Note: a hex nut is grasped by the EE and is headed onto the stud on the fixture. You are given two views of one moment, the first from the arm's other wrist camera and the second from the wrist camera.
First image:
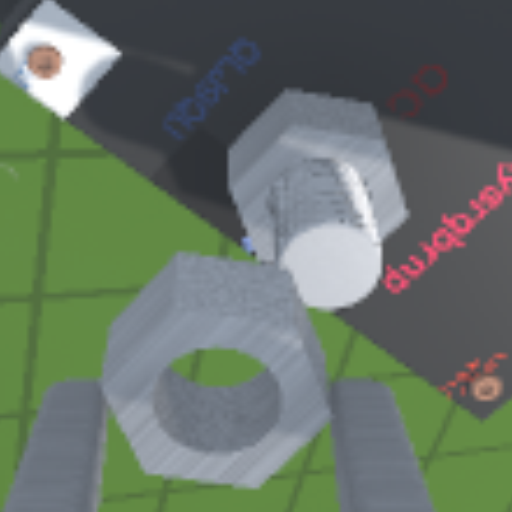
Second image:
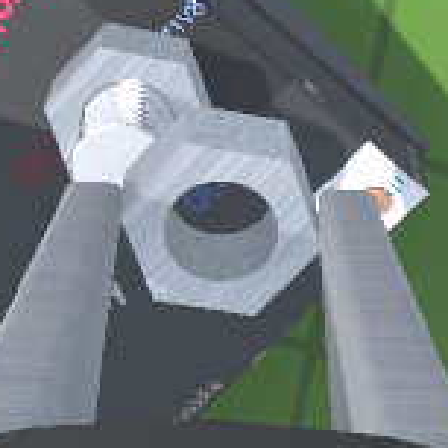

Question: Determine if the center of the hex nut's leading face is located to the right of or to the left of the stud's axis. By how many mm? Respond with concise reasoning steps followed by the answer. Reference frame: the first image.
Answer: Leading end at (218, 337), stud at (329, 268)
Gap along the axis ≈ 9.2 mm
Pushed straight on, it lands at (218, 285)
Its miss has a component of 112.3 px left
Scale that way ≈ 9.11 px/mm
Offset = 112.3 / 9.11 = 12.3 mm
So: Left, 12.3 mm

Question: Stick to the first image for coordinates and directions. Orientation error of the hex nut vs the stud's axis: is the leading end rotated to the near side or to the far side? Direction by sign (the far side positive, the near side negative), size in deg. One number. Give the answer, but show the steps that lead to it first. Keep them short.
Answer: Leading end at (218, 337)
10 mm back along its center line: (217, 400)
If it were straight, that would be at (218, 405)
The difference has a component of 4.4 px to the near side
At about 8.27 px/mm, that's 4.4 / 8.27 = 0.5 mm
Its tail end leans asin(0.5 / 10) = 3° that way, so its leading end points to the far side
So: +3

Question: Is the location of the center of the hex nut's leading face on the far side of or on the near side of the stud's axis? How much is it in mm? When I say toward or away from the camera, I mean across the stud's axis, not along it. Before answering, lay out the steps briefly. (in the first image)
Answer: The first image: leading end at (218, 337), stud at (329, 268)
The second image: leading end at (221, 187), stud at (120, 168)
Let g be the gap along the axis, d the offset away from the first image's camera, and s the offset to the right in the first image
s ≈ -12.3 mm
In the first image it looks 5.4 mm out along the axis: 0.57 g + 0.82 d + 0.07 s = 5.4
In the second image it looks 0.0 mm out along the axis: 0.42 g - 0.88 d + 0.23 s = 0.0
Solving: g = 9.3 mm, d = 1.2 mm
So: Far side, 1.2 mm
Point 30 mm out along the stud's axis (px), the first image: (362, 472)
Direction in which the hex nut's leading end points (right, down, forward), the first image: [0.01, -0.39, 0.92]
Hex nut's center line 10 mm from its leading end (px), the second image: (220, 231)
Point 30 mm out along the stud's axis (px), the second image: (96, 291)
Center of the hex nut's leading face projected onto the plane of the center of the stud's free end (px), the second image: (222, 154)
